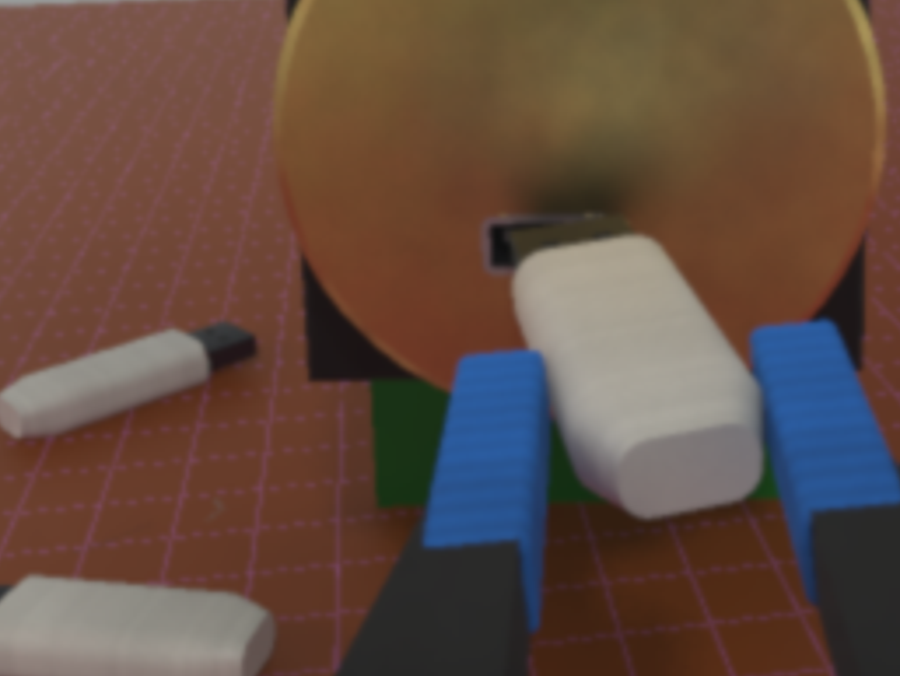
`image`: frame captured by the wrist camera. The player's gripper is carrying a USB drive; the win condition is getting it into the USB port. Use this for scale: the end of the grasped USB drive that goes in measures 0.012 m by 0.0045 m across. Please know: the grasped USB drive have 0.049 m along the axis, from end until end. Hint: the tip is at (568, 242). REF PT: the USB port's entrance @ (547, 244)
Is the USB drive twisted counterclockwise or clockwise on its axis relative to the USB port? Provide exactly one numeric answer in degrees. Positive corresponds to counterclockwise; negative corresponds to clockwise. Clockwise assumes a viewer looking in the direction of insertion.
4.6
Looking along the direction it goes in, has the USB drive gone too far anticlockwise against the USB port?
Yes
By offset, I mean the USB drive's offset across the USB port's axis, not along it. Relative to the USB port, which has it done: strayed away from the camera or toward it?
toward
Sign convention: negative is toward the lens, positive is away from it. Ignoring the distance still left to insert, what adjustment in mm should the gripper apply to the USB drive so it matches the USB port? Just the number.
2
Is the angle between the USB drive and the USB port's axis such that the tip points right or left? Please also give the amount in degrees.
11.2° left
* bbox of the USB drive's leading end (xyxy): [510, 212, 626, 271]
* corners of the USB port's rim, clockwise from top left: (488, 223), (604, 221), (605, 265), (490, 268)
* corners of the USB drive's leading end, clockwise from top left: (510, 231), (622, 212), (626, 252), (514, 271)
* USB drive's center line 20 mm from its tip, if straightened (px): (565, 314)
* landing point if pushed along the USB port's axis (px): (569, 226)
